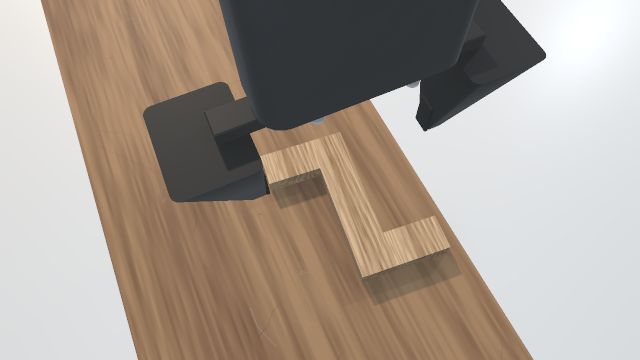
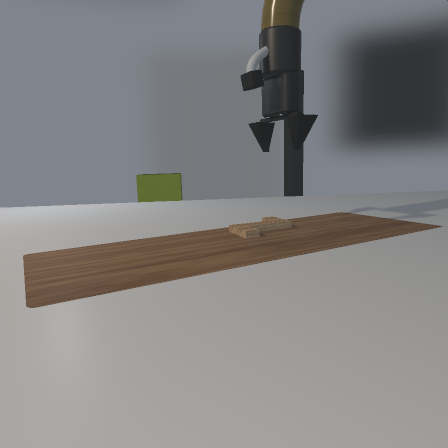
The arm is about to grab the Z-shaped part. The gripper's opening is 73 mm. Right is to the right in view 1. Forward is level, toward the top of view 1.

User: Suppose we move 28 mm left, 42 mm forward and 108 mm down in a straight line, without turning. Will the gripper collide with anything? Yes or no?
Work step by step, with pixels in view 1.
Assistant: Path of the gripper's tip: [345, 154] to [298, 180]
Height above the table: 130 mm to 23 mm
Nothing is in the way.
Answer: No
